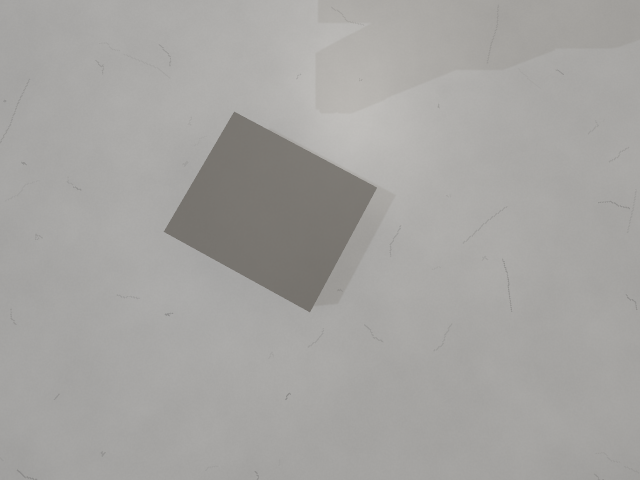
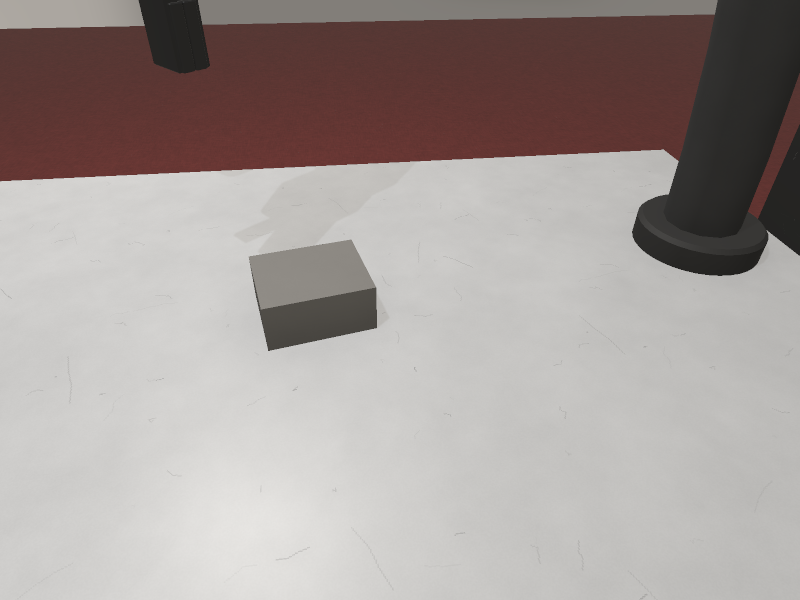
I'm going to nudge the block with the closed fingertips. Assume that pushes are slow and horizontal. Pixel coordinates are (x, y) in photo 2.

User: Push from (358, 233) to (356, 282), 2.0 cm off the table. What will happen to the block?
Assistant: It slides, and turns clockwise by about 35° (seen from above).
